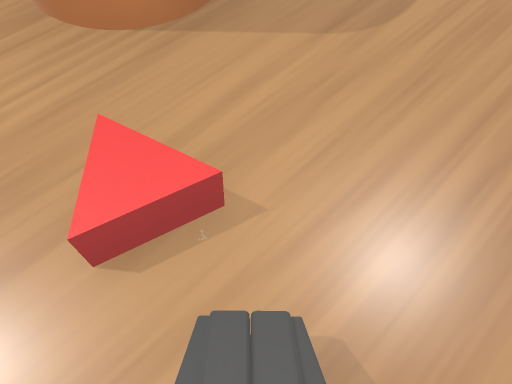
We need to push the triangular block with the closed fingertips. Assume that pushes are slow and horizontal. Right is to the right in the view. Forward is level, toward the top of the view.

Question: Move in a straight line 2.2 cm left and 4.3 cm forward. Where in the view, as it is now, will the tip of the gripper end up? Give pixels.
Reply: [161, 165]

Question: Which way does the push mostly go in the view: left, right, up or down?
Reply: up

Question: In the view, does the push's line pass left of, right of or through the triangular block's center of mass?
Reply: Right of it

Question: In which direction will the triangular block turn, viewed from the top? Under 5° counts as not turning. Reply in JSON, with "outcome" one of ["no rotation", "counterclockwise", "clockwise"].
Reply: {"outcome": "counterclockwise"}

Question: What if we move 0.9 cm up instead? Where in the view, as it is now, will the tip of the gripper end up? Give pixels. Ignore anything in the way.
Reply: [250, 343]

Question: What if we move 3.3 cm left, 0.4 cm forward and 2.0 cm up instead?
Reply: [33, 302]

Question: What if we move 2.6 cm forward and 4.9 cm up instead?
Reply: [259, 56]
